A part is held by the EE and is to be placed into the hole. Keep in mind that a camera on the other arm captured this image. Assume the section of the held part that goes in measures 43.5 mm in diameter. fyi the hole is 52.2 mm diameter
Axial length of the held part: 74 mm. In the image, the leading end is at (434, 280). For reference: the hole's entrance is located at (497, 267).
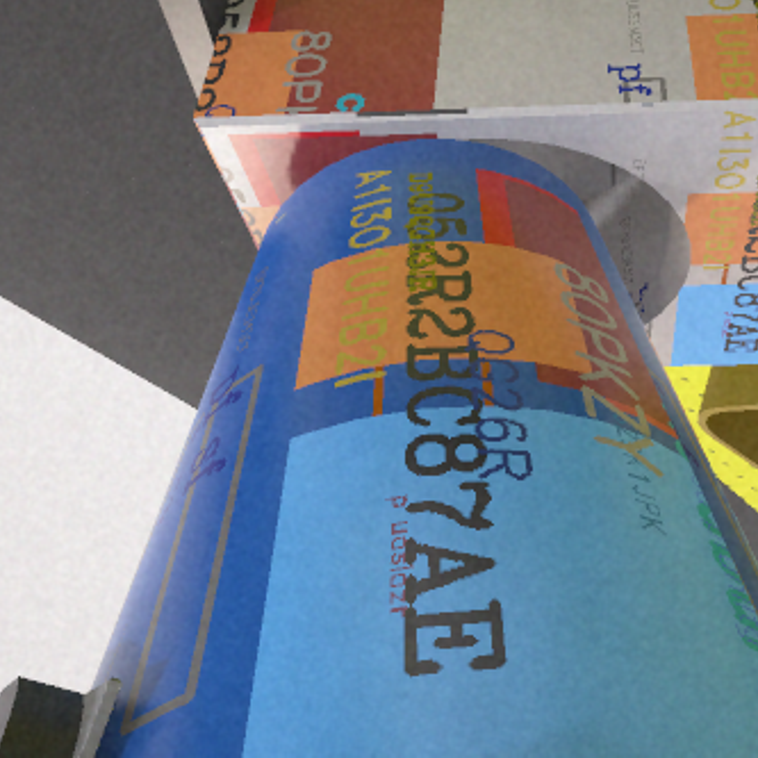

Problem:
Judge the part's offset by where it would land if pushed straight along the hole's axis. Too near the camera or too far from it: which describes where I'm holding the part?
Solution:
Too near the camera.

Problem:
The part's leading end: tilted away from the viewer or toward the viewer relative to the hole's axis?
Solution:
away

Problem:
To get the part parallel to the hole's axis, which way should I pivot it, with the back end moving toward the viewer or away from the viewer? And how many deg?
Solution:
14.1° away

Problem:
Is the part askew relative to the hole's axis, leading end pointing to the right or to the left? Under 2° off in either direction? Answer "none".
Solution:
left

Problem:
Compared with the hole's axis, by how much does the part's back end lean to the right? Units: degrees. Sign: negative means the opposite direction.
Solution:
5.7
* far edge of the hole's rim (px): (487, 360)
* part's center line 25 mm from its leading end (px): (441, 438)
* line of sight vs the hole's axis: 55.8°
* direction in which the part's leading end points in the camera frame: [-0.12, -0.62, 0.77]
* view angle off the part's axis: 42.6°
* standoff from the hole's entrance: 6 mm
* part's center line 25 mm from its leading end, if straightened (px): (418, 467)
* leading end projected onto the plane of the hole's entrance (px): (437, 243)
